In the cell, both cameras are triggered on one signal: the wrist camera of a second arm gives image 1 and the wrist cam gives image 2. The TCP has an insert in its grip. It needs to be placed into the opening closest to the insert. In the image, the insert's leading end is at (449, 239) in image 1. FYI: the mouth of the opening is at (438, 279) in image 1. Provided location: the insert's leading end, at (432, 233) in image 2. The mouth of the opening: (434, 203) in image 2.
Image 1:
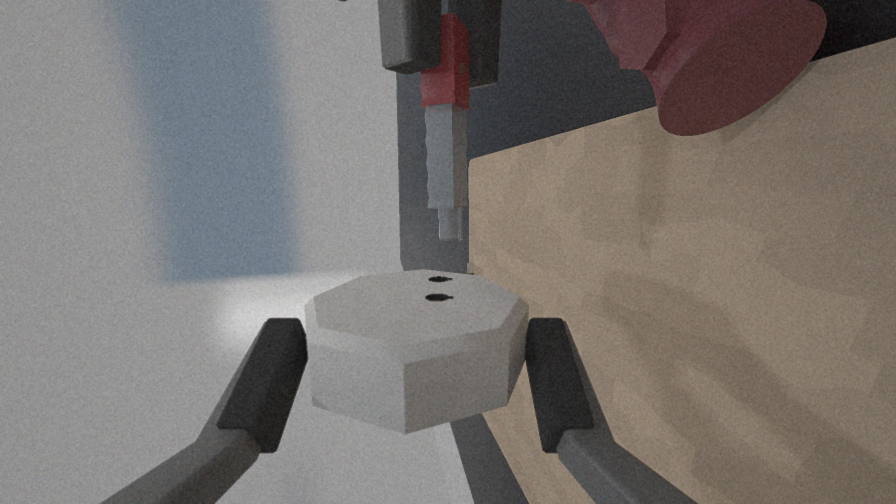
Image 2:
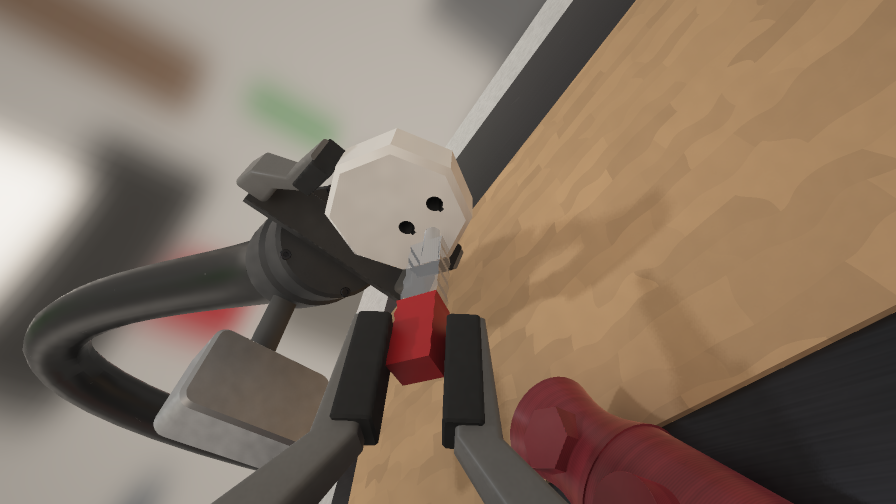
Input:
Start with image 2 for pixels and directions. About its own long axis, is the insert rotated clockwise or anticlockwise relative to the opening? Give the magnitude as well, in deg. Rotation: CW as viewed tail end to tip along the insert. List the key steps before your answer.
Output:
Across its tip, its midline runs from (425, 235) to (440, 230)
Matched to the opening, that would run from (427, 237) to (438, 228)
So it's rolled about 22° clockwise
Answer: 22° clockwise

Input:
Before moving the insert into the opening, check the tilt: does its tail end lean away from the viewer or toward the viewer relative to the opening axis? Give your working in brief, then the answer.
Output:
Tip at (432, 233)
50 mm back along its center line: (416, 361)
If it were straight, that would be at (415, 366)
The difference has a component of 4.7 px toward the viewer
At about 2.52 px/mm, that's 4.7 / 2.52 = 1.9 mm
Its tail end leans asin(1.9 / 50) = 2° that way, so its tip points away from the viewer
Answer: toward

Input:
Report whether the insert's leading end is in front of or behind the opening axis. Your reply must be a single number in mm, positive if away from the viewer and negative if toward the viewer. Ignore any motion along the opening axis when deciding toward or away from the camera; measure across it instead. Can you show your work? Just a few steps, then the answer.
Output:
Image 2: tip at (432, 233), opening at (434, 203)
Image 1: tip at (449, 239), opening at (438, 279)
Let g be the gap along the axis, d the offset away from image 2's camera, and s the offset to the right in image 2
s ≈ 0.7 mm
In image 2 it looks 9.7 mm out along the axis: 0.54 g + 0.84 d = 9.7
In image 1 it looks 10.5 mm out along the axis: 0.96 g - 0.24 d + 0.17 s = 10.5
Solving: g = 11.8 mm, d = 4.0 mm
Answer: 4.0
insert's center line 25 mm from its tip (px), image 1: (447, 142)
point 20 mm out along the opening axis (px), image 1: (438, 208)
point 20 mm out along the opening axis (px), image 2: (429, 238)
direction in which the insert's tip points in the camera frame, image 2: [0.04, -0.61, 0.79]
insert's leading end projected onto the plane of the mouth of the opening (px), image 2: (435, 213)
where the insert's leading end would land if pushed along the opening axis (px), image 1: (449, 282)

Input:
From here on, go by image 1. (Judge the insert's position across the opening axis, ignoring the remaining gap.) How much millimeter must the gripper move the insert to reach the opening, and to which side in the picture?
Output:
2.9 mm to the left
